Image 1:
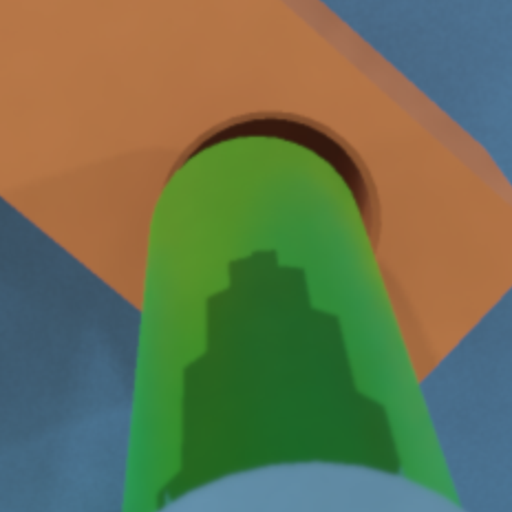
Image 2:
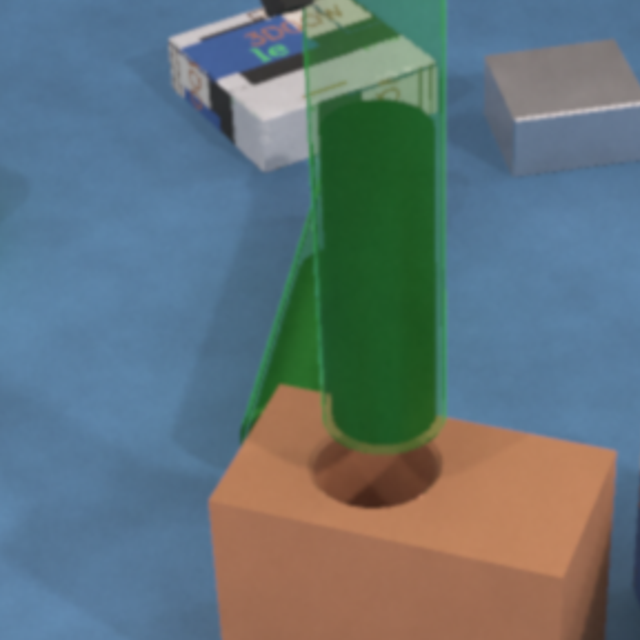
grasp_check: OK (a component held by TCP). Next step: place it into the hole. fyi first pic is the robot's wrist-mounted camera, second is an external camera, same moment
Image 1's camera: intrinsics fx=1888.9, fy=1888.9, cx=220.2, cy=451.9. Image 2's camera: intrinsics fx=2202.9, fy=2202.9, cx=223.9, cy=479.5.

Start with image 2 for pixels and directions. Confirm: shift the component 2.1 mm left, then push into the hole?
Yes. It's already straight, so go ahead.
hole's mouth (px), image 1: (269, 223)
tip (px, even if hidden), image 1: (255, 240)
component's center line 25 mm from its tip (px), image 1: (262, 300)
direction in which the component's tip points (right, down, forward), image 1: [-0.01, -0.35, 0.94]
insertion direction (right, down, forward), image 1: [-0.01, -0.35, 0.94]
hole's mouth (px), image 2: (375, 464)
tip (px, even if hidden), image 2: (384, 418)
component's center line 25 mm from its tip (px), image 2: (381, 317)
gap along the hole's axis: 11.7 mm
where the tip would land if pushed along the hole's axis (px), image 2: (385, 463)
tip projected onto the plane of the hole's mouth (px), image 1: (252, 217)
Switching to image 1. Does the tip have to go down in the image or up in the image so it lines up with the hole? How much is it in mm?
0.7 mm down
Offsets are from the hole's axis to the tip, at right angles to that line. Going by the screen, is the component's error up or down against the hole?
The error is up on the screen.
